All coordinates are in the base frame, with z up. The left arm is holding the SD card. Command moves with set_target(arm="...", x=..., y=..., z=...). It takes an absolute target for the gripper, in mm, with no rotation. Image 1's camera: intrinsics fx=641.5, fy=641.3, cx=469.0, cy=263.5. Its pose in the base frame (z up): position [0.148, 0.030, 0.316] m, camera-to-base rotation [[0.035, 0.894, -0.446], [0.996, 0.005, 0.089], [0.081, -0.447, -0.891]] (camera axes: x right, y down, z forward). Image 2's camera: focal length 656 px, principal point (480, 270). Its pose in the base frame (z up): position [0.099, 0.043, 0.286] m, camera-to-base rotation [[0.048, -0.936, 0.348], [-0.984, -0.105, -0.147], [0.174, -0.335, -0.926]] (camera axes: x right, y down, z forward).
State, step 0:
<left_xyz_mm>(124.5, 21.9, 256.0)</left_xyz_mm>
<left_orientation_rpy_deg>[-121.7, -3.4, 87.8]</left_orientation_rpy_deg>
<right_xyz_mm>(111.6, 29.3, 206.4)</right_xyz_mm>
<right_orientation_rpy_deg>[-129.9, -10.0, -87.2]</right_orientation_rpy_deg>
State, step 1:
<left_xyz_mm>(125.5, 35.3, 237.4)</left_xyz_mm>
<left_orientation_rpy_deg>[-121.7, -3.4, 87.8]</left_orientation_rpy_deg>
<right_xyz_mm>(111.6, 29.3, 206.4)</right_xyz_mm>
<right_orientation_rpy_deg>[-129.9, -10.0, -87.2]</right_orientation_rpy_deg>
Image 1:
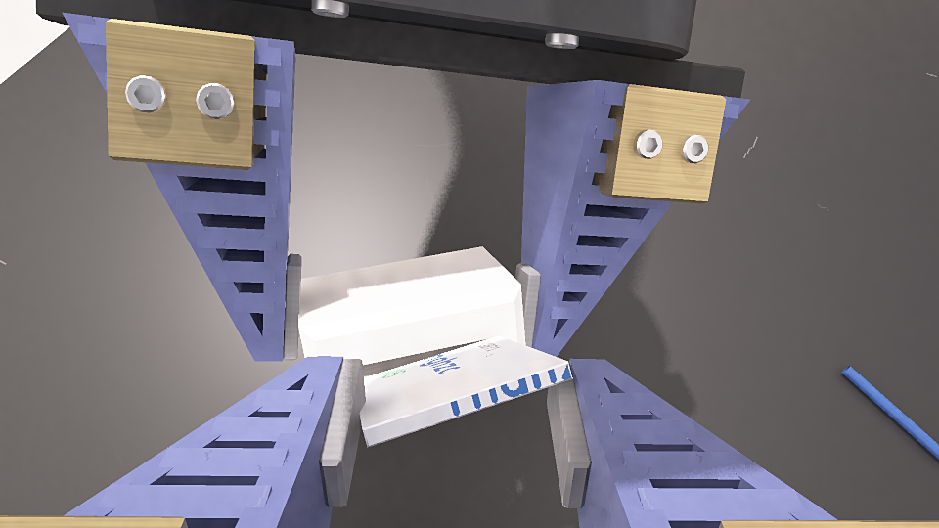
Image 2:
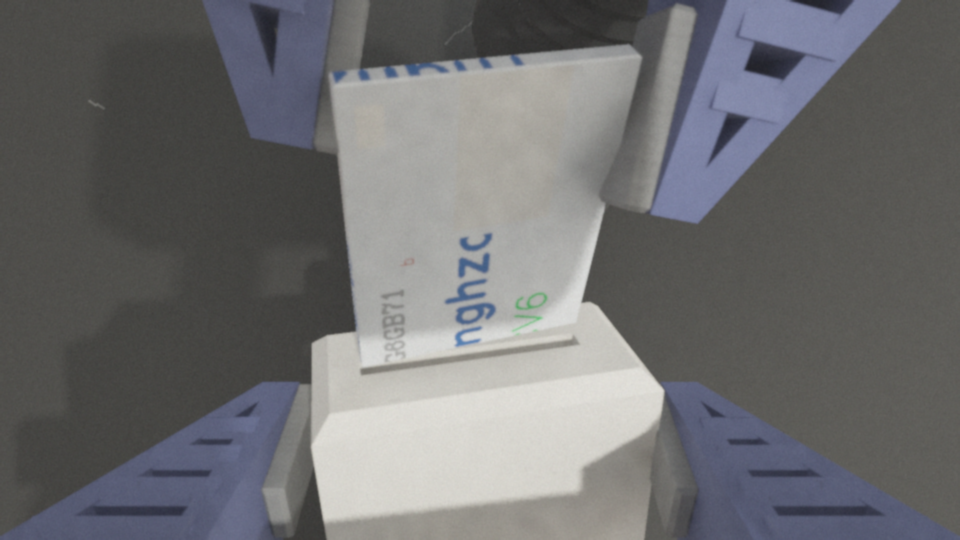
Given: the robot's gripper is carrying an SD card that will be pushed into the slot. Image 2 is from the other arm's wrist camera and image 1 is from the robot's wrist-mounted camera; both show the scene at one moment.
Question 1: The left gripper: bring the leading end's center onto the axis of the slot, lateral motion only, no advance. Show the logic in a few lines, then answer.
Now at (125.5, 35.3, 237.4)
Move by (0.1, 0.0, 0.0)
x: 125.5 + 0.1 = 125.6
y: 35.3 + 0.0 = 35.3
z: 237.4 + 0.0 = 237.4
Answer: set_target(arm="left", x=125.6, y=35.3, z=237.4)
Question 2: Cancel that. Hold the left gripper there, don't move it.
set_target(arm="left", x=125.5, y=35.3, z=237.4)
